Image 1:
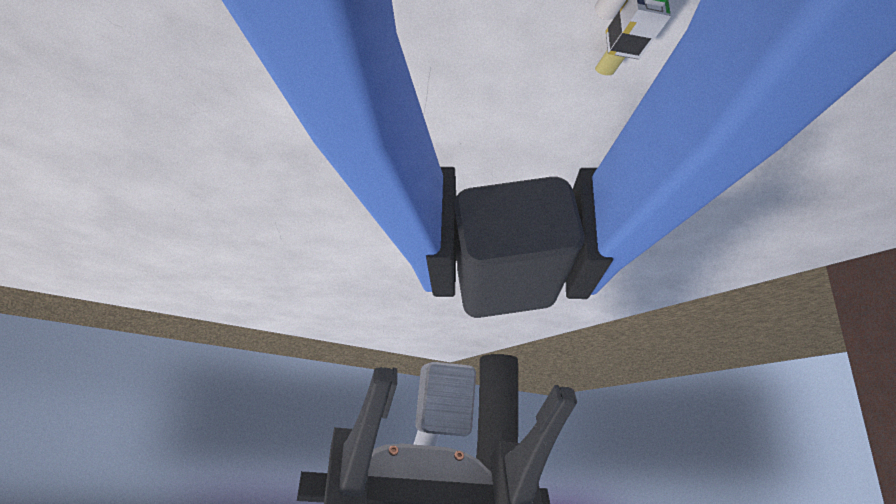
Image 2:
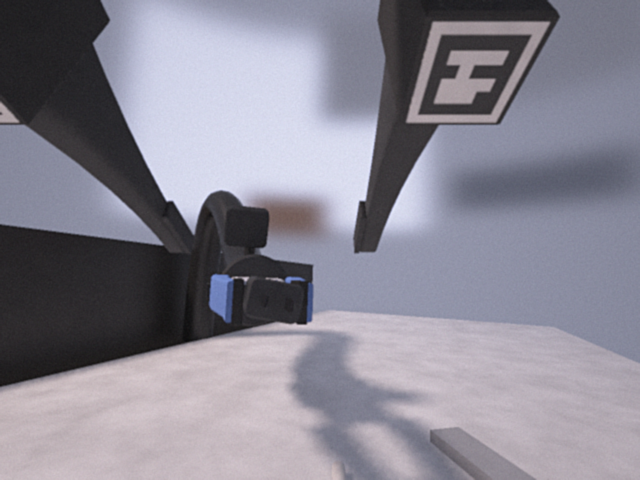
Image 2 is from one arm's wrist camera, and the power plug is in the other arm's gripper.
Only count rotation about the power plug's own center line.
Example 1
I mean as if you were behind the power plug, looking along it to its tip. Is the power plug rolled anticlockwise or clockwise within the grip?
anticlockwise
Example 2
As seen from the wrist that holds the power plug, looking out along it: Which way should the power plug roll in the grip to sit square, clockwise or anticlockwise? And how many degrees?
10 degrees clockwise
